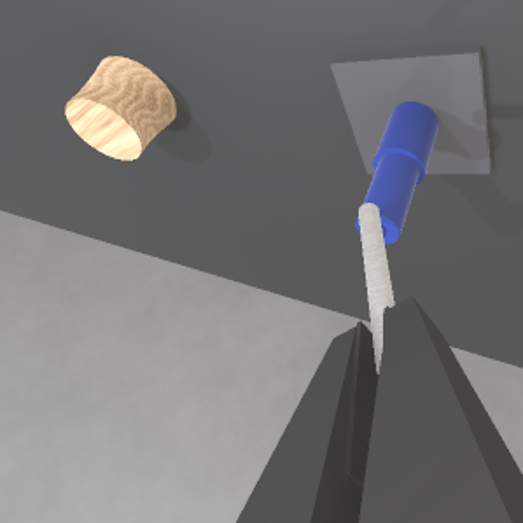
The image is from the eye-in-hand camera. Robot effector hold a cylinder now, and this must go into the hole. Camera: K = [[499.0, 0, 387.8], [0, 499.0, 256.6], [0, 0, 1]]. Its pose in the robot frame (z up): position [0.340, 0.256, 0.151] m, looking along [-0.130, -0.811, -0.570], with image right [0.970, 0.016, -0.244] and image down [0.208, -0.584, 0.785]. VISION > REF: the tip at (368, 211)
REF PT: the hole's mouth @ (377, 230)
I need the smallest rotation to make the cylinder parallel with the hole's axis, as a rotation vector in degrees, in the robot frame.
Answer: [14, -20, 0]
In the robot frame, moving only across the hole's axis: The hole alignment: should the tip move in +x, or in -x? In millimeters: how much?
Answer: +x, 1.8 mm
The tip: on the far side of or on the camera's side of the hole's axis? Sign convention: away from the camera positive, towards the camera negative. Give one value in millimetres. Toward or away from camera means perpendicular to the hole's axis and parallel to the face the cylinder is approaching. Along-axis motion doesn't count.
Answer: -11.5
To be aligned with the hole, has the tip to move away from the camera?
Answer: Yes
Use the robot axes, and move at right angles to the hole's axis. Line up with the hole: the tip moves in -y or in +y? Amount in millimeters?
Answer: -y, 12.2 mm
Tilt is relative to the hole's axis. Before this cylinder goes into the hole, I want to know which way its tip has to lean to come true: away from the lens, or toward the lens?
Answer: Toward the lens
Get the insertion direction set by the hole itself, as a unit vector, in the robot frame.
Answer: [0.00, 0.00, -1.00]
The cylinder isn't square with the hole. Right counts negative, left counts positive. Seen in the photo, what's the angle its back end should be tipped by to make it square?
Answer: 16°
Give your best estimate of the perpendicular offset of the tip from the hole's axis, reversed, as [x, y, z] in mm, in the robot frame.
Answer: [1.8, -12.2, 0.0]
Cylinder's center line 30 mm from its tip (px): (378, 283)
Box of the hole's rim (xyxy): [367, 223, 388, 237]
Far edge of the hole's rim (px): (375, 236)
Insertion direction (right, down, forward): [0.24, -0.78, 0.57]
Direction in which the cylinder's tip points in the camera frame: [-0.11, -0.65, 0.75]
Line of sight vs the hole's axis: 53°
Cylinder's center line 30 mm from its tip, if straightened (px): (336, 298)
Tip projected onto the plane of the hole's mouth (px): (371, 202)
